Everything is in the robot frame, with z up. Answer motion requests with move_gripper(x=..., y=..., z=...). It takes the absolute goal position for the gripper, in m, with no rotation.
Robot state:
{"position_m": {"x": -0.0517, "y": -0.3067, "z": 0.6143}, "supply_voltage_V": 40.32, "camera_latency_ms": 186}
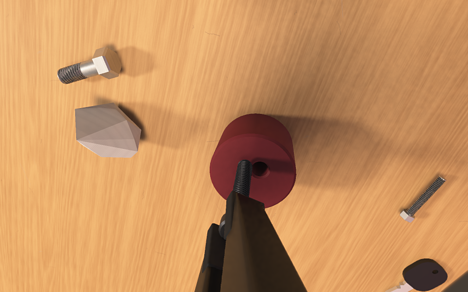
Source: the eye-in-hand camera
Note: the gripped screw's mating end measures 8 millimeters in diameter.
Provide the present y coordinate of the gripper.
-0.3067
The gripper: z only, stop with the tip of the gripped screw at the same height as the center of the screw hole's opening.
move_gripper(x=-0.0517, y=-0.3067, z=0.6107)
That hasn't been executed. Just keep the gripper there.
move_gripper(x=-0.0517, y=-0.3067, z=0.6143)
